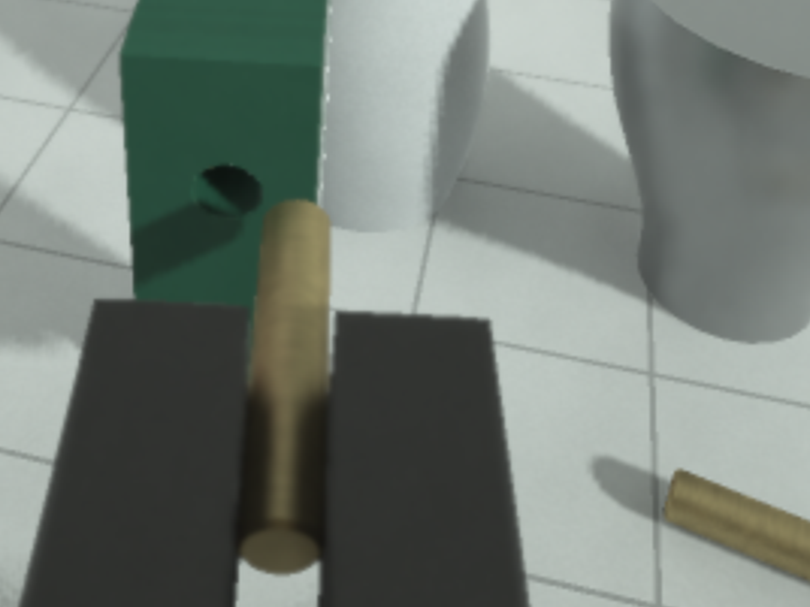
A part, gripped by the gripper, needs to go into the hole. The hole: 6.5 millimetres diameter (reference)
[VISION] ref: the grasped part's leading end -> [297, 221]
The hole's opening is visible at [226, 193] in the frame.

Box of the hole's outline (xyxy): [193, 166, 260, 218]
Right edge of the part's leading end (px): [325, 224]
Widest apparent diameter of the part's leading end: 57 px
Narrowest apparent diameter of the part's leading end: 42 px
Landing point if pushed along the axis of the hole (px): [300, 181]
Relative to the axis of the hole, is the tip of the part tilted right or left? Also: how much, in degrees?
Left, 1 degree
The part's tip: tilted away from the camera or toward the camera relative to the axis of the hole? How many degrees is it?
Toward, 1 degree
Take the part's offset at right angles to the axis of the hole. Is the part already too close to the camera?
Yes
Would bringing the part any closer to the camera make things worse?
Yes
